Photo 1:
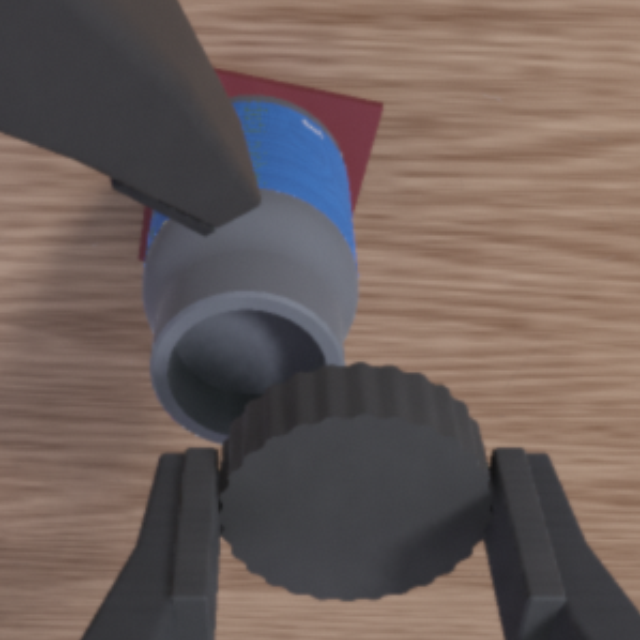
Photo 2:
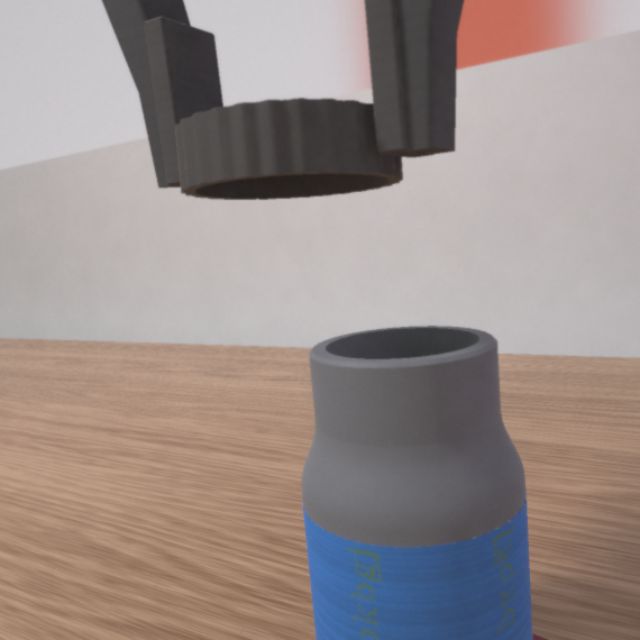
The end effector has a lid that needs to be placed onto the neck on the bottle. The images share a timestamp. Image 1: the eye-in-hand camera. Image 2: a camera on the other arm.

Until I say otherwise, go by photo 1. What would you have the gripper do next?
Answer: Swing the lid's rear end 2° toward the camera, pivoting on its leading end. Move the lid 20.0 mm left and 6.8 mm away from the camera. Then slide it straight on.
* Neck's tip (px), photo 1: (247, 377)
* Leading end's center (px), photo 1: (351, 465)
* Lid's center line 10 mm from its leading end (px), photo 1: (354, 505)
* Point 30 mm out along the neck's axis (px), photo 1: (244, 474)
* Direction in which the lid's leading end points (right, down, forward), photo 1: [0.00, -0.74, 0.68]
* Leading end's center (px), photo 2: (293, 187)
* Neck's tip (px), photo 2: (401, 341)
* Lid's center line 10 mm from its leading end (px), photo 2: (290, 141)
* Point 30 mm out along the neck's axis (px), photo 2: (391, 205)
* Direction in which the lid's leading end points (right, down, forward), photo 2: [0.07, 0.99, 0.11]
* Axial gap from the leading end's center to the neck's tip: 35.6 mm
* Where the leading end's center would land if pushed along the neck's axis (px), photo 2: (308, 347)
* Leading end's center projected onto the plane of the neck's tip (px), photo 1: (342, 349)
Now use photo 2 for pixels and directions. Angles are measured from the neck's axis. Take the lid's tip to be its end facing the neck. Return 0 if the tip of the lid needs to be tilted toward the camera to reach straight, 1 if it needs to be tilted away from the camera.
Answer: 1
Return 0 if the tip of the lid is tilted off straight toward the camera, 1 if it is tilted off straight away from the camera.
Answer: 0
